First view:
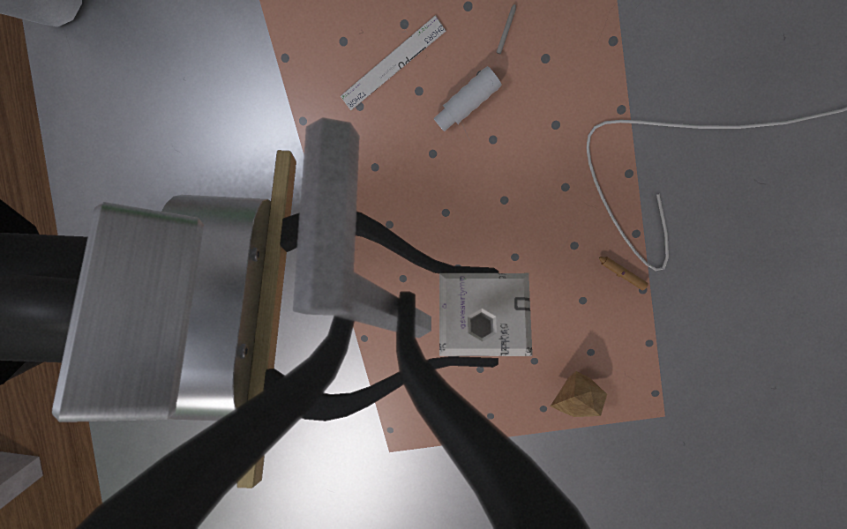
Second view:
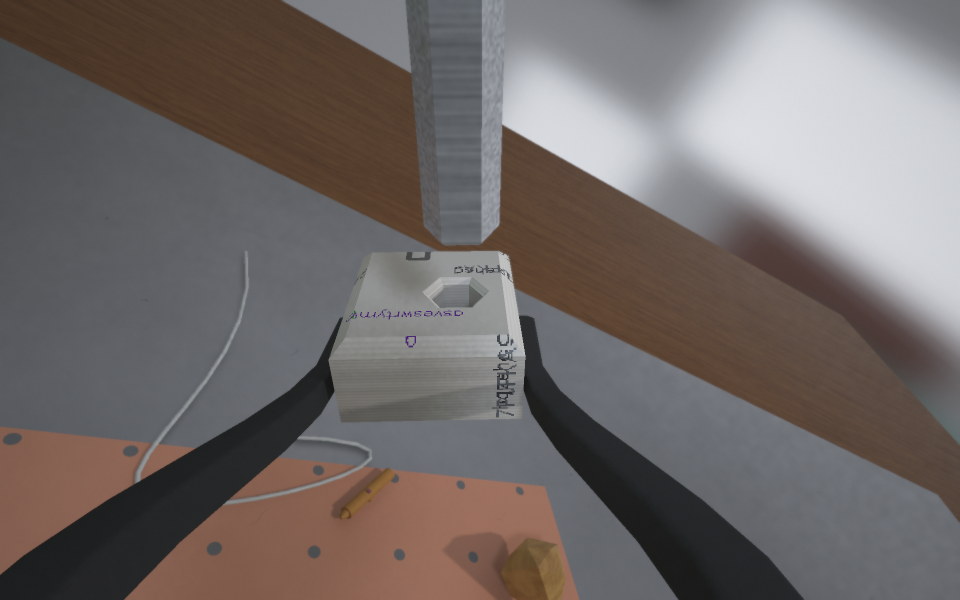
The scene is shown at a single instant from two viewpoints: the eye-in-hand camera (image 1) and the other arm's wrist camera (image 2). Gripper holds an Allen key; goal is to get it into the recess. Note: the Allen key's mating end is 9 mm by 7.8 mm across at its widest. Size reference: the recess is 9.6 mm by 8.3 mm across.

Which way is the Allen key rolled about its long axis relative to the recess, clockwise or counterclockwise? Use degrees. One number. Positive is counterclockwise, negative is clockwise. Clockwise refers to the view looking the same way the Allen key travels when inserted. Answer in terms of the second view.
0
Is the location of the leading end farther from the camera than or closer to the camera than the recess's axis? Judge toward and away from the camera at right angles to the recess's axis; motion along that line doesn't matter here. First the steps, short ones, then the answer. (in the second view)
Leading end at (461, 229), recess at (455, 291)
Gap along the axis ≈ 22.0 mm
Pushed straight in, it lands at (464, 369)
Its miss has a component of 77.4 px closer to the camera
Scale that way ≈ 3.61 px/mm
Offset = 77.4 / 3.61 = 21.4 mm
Final answer: closer
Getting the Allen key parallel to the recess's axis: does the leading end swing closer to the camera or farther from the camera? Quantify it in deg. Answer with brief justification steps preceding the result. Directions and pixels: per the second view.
If it were straight, the Allen key would be seen about 65° from end-on
It's seen about 57° from end-on
Its tail end leans 65 - 57 = 8° closer to the camera, so its leading end points farther from the camera
Final answer: 8° closer
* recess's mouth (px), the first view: (482, 324)
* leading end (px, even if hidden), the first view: (419, 323)
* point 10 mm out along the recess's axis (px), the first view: (484, 322)
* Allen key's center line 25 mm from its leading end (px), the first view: (400, 316)
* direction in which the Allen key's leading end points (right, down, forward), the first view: [0.19, 0.22, 0.96]
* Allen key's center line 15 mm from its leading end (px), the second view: (458, 104)
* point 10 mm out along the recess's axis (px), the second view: (454, 241)
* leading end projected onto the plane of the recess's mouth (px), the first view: (423, 328)
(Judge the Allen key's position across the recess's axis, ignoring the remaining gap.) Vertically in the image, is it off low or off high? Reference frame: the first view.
Low
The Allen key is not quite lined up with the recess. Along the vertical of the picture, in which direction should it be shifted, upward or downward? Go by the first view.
Upward
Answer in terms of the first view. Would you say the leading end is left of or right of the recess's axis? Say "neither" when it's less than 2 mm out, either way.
left
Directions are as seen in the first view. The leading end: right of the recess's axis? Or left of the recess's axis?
left
